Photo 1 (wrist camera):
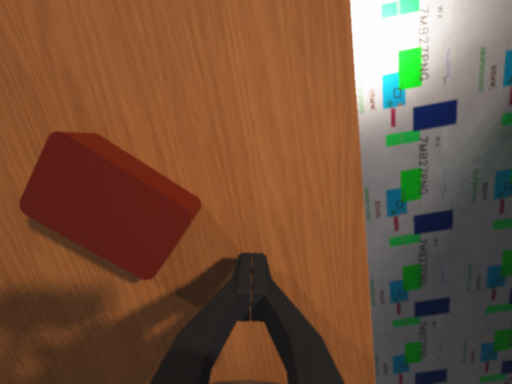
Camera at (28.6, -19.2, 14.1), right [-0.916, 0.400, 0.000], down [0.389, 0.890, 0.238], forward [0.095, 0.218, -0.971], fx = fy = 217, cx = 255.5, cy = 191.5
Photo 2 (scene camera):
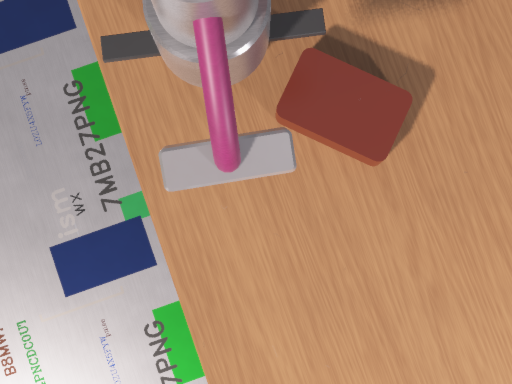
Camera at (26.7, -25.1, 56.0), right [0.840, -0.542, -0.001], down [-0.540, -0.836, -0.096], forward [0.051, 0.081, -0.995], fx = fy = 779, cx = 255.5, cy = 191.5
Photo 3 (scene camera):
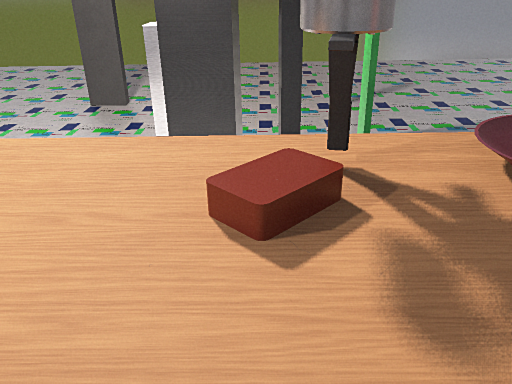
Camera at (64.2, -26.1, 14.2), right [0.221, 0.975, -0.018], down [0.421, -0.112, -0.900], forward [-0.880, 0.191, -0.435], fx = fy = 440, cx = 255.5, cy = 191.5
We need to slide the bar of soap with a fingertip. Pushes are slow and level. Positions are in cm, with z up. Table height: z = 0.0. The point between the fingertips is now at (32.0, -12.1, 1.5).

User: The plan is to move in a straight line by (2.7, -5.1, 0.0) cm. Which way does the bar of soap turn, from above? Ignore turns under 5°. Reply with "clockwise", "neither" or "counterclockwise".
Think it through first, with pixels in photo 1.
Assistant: The push goes from (252, 264) to (177, 211).
In photo 1, it goes mostly left.
The center of mass is at (119, 205).
The push's line passes above the center of mass.
Pushing left, above the center of mass, turns it counterclockwise.
Answer: counterclockwise

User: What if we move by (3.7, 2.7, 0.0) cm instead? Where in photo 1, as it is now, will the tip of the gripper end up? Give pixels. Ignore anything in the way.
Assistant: (219, 315)

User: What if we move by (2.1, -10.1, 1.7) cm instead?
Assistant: (126, 127)

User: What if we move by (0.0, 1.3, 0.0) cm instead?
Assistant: (259, 279)

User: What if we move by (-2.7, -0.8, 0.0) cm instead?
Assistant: (286, 238)

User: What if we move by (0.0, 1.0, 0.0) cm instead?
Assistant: (258, 276)

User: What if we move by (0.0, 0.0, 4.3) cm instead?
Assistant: (250, 317)

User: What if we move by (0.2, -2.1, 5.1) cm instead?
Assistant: (225, 294)
